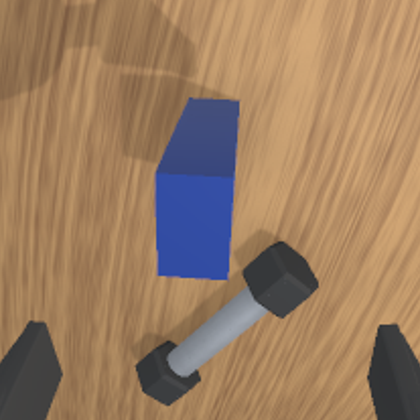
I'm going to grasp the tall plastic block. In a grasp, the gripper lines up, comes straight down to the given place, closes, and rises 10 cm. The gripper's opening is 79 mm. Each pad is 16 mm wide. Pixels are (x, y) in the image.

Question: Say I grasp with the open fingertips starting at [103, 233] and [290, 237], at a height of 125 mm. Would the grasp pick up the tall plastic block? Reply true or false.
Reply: false
